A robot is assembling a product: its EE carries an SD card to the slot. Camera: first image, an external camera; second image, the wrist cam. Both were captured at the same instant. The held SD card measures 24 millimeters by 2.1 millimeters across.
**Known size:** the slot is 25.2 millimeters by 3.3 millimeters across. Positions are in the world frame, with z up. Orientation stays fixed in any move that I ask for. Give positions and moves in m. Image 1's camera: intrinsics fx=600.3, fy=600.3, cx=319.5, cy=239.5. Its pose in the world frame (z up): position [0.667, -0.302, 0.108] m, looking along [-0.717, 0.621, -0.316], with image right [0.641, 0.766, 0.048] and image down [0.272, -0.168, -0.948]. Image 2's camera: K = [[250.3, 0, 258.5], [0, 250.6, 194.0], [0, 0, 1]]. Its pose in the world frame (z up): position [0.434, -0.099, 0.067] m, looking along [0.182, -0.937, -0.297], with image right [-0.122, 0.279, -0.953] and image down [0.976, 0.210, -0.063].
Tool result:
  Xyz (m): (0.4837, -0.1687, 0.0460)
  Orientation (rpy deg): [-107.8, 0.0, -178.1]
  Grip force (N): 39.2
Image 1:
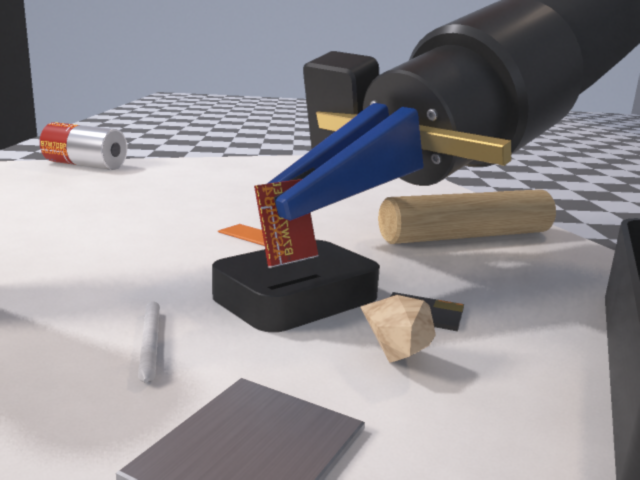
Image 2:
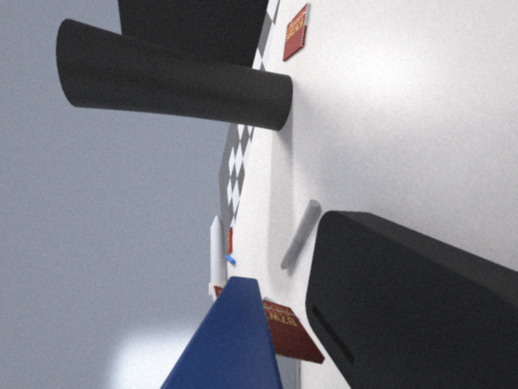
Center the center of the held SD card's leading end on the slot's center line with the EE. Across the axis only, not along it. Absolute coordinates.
(0.4832, -0.1675, 0.0460)
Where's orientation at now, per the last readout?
[-107.8, 0.0, -178.1]
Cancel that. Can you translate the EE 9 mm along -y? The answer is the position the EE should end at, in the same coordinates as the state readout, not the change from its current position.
(0.4837, -0.1777, 0.0460)
